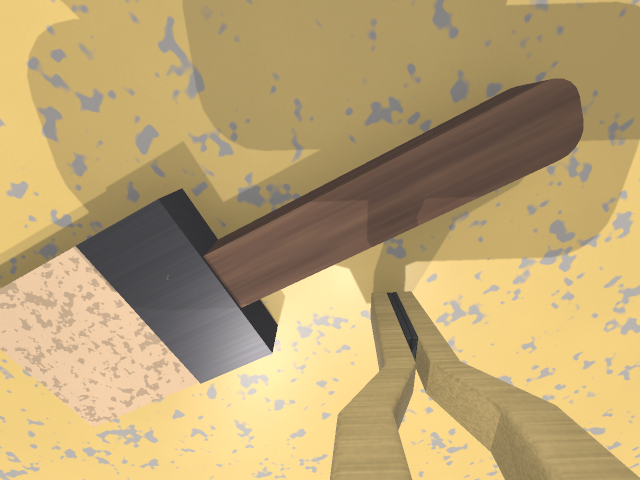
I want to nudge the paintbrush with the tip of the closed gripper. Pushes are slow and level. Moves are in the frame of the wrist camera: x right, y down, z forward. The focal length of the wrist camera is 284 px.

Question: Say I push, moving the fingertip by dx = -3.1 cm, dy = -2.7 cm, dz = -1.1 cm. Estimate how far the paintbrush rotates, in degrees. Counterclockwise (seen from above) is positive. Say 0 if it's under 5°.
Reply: 17
